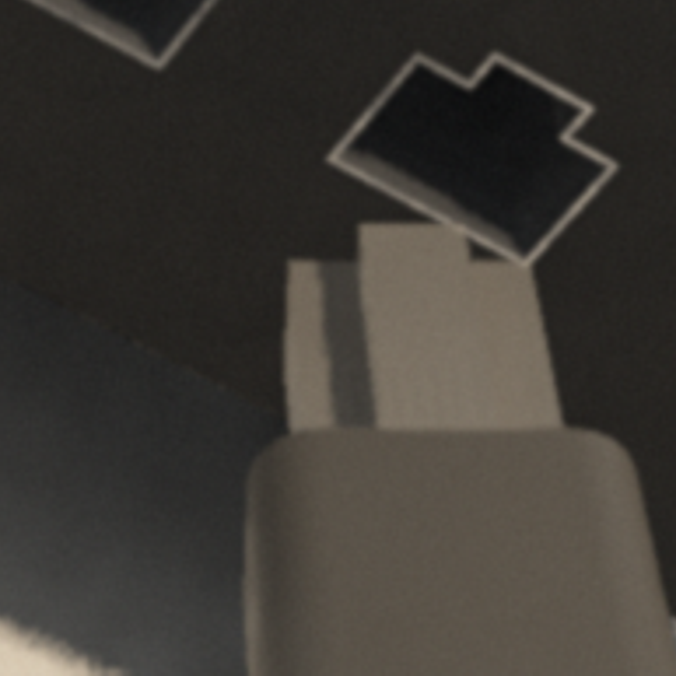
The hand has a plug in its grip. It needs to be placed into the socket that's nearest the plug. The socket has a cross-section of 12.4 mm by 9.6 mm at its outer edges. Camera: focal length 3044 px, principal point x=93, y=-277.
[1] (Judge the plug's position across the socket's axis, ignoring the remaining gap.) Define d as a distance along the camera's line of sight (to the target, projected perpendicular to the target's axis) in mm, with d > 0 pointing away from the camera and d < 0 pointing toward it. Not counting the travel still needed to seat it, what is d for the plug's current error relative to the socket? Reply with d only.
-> -1
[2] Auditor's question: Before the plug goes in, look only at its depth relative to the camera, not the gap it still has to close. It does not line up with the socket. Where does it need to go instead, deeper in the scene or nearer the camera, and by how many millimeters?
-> Deeper in the scene, 1 mm
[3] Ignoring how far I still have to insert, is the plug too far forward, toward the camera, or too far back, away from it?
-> It's too far forward.
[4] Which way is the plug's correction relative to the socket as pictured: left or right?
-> Right
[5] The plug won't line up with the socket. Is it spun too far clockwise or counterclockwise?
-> It's spun 33° too far counterclockwise.
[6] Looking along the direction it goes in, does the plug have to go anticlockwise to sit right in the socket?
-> No
